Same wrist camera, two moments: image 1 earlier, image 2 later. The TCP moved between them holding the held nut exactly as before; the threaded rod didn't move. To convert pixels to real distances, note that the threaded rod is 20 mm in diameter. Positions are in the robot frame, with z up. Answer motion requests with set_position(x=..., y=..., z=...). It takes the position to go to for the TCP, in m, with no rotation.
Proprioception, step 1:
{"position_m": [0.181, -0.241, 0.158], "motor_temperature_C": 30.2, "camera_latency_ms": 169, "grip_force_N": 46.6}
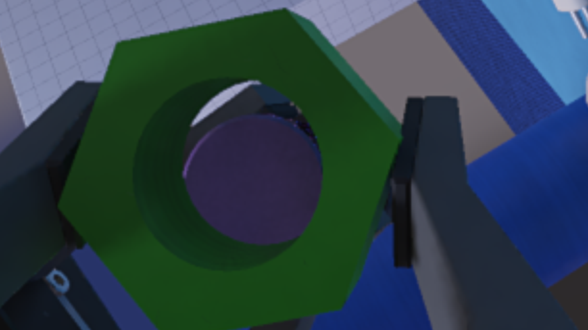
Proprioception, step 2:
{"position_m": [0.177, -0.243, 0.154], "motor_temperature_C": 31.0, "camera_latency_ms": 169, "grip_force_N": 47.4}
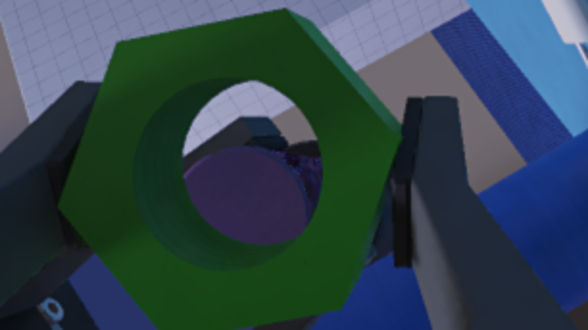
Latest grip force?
47.4 N
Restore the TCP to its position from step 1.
set_position(x=0.181, y=-0.241, z=0.158)
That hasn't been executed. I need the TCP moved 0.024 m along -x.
set_position(x=0.153, y=-0.243, z=0.154)
